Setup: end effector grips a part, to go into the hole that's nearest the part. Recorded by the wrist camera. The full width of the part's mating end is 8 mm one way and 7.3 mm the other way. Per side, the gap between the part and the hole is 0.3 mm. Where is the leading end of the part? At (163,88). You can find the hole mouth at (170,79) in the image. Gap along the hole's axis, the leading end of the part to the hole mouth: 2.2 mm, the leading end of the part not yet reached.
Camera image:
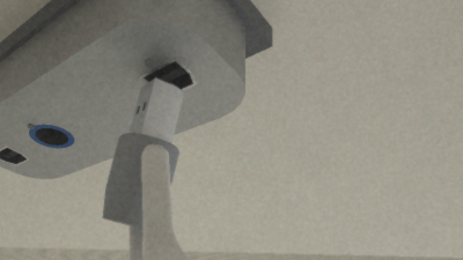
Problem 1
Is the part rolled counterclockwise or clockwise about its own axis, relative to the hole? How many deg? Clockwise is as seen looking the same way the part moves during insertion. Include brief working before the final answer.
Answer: Across its tip, its midline runs from (147,82) to (178,94)
Matched to the hole, that would run from (151,80) to (174,95)
So it's rolled about 23° counterclockwise
So: 23° counterclockwise
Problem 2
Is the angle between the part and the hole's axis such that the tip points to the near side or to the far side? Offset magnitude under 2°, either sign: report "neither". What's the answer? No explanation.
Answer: near side
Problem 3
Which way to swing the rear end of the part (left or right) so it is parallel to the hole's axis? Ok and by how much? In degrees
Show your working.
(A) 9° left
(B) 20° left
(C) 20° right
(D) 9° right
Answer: Tip at (163,88)
20 mm back along its center line: (140,179)
If it were straight, that would be at (156,174)
The difference has a component of 16.2 px left
At about 5.01 px/mm, that's 16.2 / 5.01 = 3.2 mm
Its rear end leans asin(3.2 / 20) = 9° that way, so its tip points right
So: D
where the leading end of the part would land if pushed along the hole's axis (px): (164,79)
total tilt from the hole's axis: 19°
